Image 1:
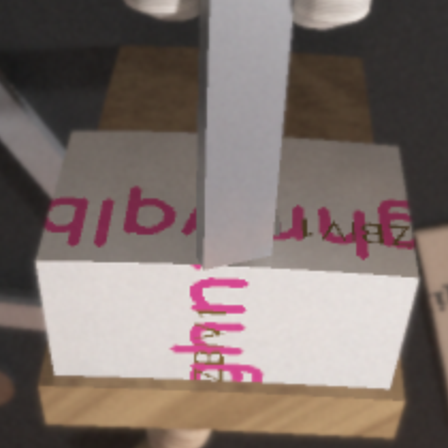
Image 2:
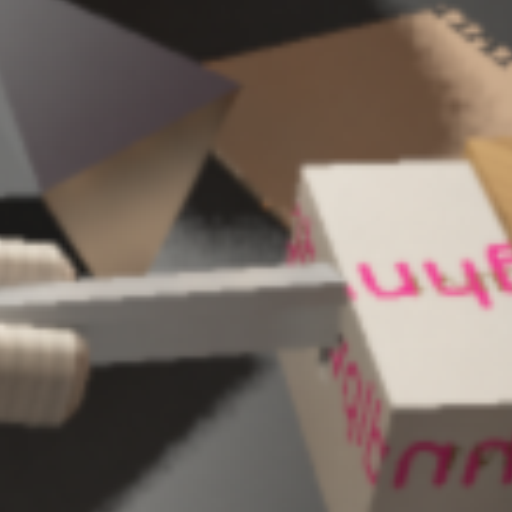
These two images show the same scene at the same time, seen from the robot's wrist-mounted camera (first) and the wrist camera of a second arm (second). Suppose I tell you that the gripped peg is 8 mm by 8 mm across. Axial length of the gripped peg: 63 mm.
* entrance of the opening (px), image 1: (241, 209)
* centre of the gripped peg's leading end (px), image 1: (225, 241)
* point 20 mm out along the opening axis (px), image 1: (251, 63)
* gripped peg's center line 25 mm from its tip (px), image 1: (233, 44)
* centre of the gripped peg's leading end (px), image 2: (336, 307)
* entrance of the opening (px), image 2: (327, 343)
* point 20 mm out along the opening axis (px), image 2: (150, 350)
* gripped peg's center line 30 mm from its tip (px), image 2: (64, 326)
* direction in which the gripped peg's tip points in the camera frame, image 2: [1.00, -0.07, 0.02]
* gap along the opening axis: 0 mm
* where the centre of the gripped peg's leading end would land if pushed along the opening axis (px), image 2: (339, 307)
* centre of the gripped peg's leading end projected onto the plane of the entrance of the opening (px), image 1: (225, 243)
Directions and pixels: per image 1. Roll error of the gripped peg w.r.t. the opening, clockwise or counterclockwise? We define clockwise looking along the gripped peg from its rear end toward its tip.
counterclockwise
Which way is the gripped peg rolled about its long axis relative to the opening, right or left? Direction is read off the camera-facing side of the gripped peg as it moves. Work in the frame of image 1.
right
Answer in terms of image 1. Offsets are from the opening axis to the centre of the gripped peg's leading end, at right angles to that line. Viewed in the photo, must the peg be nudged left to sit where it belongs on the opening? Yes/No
No
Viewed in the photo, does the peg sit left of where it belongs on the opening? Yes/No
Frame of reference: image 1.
Yes
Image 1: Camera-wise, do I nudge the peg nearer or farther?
farther
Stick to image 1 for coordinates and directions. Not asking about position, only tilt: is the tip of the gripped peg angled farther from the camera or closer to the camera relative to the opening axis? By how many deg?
closer, 2.0°
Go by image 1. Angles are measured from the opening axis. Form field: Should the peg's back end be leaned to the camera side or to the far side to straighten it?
The back end should be leaned 2.0° to the camera side.
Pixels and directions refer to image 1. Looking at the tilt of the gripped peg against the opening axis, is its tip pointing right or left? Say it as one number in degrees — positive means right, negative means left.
0.6
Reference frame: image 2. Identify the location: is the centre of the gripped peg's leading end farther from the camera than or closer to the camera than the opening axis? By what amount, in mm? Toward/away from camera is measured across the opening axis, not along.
closer, 5 mm
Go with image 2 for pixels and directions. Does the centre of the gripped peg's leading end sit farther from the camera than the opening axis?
no
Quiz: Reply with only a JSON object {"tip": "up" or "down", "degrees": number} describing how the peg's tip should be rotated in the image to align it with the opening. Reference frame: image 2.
{"tip": "down", "degrees": 1.9}
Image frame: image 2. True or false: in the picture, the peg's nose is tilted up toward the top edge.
True
